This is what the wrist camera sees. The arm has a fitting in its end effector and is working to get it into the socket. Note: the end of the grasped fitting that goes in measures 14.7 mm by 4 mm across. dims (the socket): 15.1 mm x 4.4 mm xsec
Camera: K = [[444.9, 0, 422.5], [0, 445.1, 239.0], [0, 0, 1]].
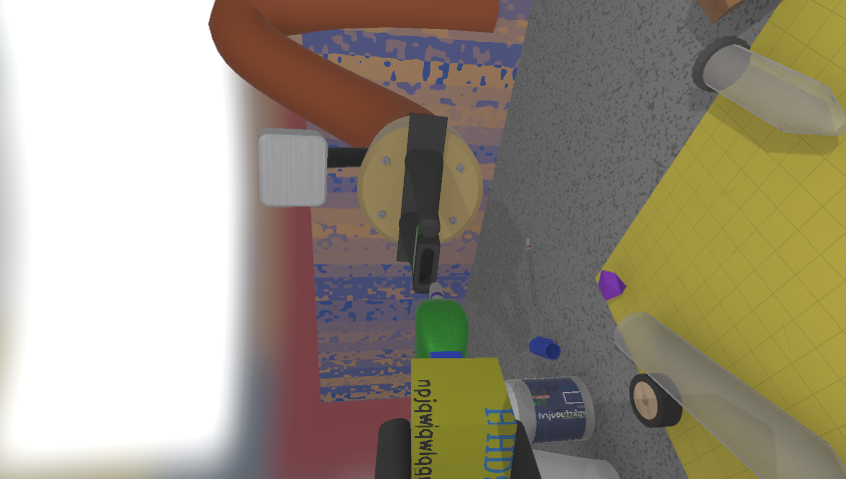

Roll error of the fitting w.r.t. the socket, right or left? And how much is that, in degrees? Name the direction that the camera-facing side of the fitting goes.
left, 5°
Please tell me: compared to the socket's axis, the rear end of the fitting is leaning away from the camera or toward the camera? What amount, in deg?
away, 3°
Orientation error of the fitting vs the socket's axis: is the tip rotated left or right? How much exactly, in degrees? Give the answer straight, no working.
0°
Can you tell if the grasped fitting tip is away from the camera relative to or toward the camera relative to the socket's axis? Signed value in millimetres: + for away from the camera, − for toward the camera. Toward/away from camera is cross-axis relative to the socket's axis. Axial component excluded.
0.9
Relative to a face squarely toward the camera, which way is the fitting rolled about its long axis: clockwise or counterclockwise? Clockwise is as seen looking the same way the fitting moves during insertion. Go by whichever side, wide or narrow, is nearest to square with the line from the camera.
clockwise
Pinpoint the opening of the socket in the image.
(426, 268)
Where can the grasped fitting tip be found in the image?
(435, 300)
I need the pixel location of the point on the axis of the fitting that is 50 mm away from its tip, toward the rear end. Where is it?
(448, 413)
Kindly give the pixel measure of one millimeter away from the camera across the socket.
2.4
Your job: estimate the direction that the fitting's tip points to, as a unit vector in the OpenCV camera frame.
[-0.04, -0.39, 0.92]
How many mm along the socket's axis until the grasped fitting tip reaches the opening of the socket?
25.1 mm
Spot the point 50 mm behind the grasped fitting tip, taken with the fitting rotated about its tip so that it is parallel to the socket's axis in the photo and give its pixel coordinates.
(447, 405)
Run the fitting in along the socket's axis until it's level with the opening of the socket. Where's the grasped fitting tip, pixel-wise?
(431, 269)
